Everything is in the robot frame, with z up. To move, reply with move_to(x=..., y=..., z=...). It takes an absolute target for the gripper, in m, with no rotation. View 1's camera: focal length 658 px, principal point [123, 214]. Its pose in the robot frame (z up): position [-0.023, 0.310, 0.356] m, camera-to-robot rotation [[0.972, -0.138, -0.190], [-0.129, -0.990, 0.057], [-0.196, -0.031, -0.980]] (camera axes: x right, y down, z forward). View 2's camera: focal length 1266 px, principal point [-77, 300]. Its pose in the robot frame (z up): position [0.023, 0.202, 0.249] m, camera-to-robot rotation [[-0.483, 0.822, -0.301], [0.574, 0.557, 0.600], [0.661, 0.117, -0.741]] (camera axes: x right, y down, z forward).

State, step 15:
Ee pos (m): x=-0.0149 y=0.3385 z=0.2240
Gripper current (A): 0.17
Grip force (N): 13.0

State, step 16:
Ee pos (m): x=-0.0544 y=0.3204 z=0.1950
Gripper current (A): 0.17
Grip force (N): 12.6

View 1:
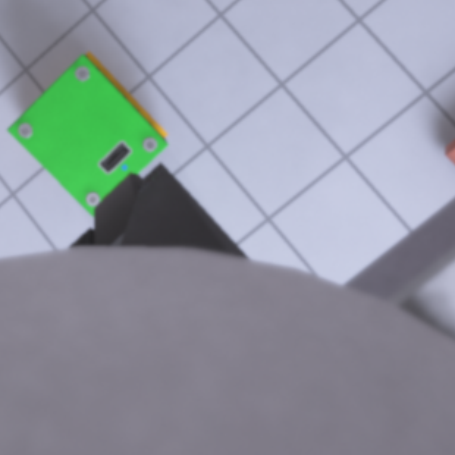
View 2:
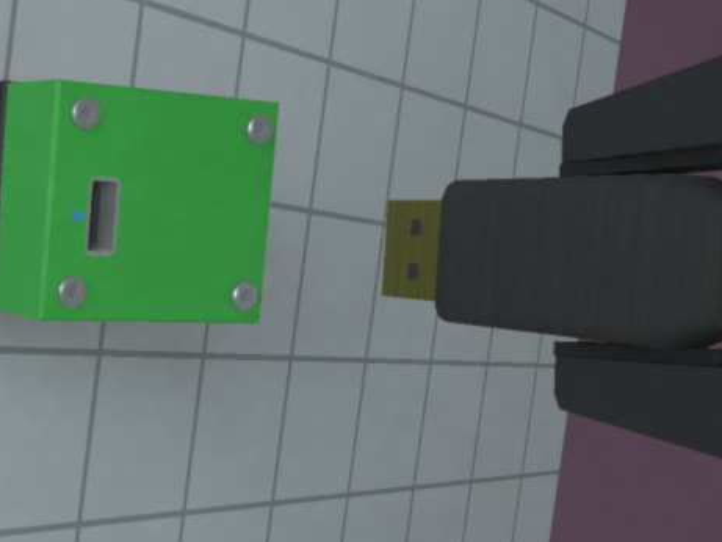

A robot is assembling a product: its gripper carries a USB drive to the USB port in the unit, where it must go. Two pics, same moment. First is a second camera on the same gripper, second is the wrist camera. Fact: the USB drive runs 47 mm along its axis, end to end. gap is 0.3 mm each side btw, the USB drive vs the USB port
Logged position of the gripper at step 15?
x=-0.0149 y=0.3385 z=0.2240
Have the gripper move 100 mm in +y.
move_to(x=-0.0544, y=0.4204, z=0.1950)
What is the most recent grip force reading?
12.6 N
